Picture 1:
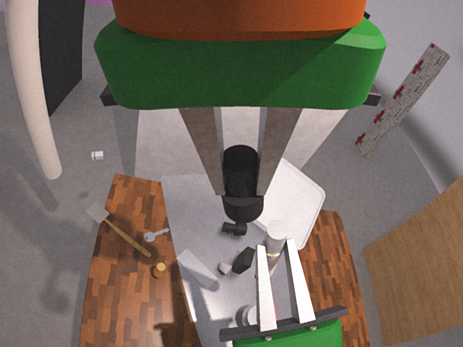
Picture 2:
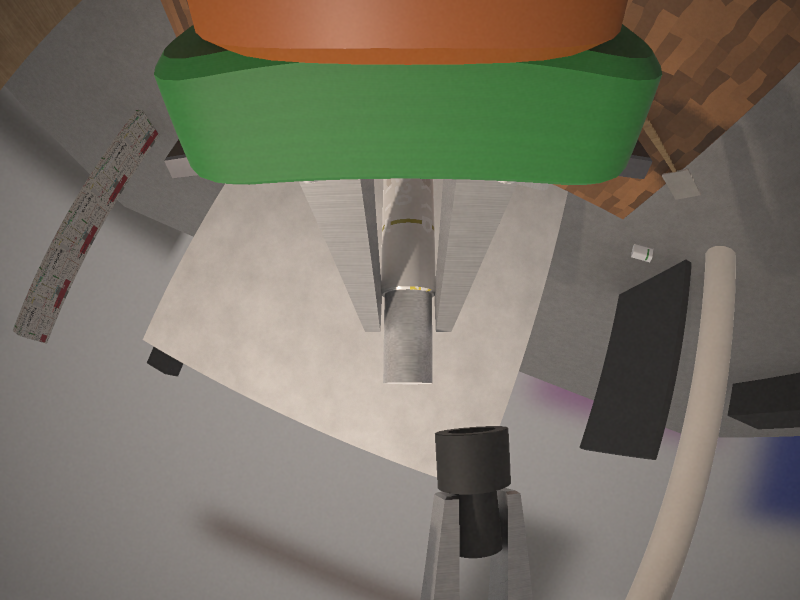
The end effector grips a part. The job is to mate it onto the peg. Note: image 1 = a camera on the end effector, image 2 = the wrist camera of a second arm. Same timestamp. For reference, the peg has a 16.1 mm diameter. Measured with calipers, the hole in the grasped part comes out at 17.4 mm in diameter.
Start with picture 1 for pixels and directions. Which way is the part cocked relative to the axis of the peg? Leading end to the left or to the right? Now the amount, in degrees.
4 degrees right
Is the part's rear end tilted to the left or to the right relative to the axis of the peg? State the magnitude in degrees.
4 degrees left
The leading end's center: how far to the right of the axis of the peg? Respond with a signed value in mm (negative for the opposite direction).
-26
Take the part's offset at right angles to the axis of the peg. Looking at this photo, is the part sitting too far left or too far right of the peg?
It's sitting too far left.
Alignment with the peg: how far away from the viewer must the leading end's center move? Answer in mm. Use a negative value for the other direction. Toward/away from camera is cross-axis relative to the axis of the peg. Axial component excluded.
-4
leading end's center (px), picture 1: (243, 206)
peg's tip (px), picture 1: (278, 229)
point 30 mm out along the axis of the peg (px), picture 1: (284, 206)
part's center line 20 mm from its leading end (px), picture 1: (242, 187)
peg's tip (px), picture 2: (407, 383)
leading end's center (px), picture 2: (471, 430)
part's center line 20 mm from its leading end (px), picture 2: (474, 483)
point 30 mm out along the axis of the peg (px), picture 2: (407, 473)
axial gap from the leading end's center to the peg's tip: 17 mm
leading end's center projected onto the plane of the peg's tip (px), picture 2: (471, 384)
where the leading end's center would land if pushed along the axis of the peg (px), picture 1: (243, 218)
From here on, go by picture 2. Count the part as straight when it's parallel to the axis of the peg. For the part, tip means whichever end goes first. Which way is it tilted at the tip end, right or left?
left
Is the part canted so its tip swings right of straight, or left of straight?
Left
